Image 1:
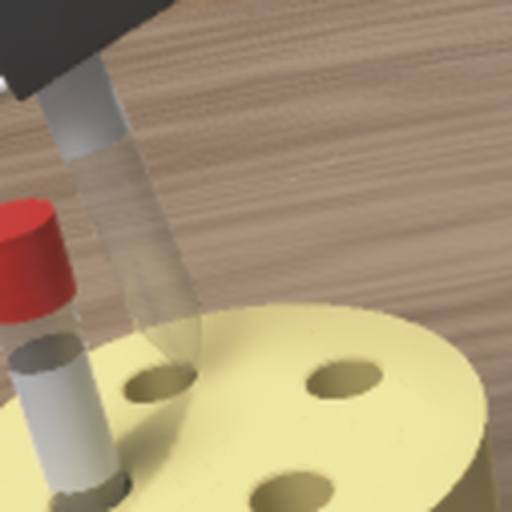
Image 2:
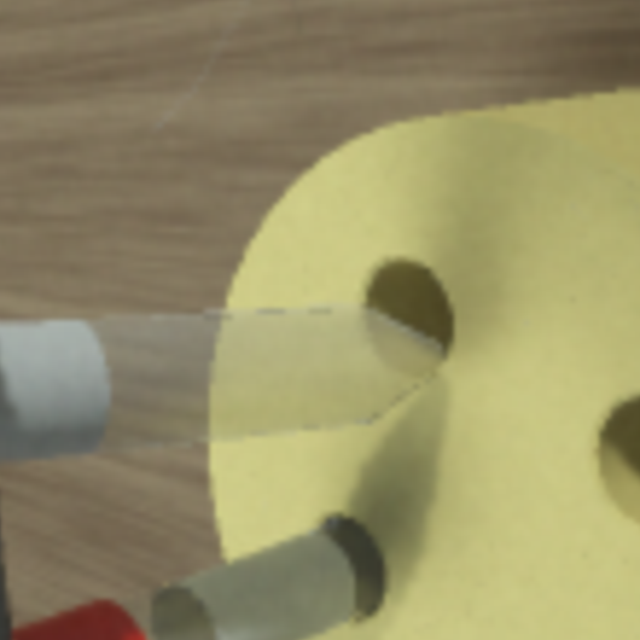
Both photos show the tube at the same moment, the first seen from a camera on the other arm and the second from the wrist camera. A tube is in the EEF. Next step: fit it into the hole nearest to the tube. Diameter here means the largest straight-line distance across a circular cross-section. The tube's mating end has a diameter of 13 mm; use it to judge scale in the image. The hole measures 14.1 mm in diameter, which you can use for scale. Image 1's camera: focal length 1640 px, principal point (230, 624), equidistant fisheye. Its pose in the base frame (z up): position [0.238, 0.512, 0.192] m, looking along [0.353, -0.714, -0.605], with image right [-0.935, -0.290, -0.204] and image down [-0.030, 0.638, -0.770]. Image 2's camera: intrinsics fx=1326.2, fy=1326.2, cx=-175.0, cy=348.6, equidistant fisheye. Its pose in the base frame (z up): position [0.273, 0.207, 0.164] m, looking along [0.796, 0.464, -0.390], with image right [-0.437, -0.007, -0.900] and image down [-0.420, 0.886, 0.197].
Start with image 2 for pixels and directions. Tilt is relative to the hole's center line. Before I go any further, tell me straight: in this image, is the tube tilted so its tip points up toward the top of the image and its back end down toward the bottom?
No
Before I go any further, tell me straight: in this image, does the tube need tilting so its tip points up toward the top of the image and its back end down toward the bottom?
Yes
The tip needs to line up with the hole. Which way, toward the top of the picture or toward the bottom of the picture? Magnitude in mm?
up, 5.2 mm
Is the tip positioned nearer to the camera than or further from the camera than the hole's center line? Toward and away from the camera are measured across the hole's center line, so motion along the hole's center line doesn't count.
nearer
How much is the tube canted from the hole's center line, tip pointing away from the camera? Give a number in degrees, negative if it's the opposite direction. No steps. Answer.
-6
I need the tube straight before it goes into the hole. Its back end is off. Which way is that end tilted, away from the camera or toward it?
Away from the camera.
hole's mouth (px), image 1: (157, 381)
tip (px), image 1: (192, 369)
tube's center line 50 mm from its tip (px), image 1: (88, 123)
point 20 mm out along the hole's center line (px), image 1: (132, 287)
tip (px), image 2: (437, 357)
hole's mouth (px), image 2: (404, 320)
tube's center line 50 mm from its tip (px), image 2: (43, 390)
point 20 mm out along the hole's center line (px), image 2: (286, 354)
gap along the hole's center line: 2.6 mm
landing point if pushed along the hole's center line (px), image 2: (451, 352)
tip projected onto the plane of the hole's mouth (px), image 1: (195, 382)
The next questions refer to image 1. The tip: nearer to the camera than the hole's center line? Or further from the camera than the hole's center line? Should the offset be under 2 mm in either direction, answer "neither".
nearer
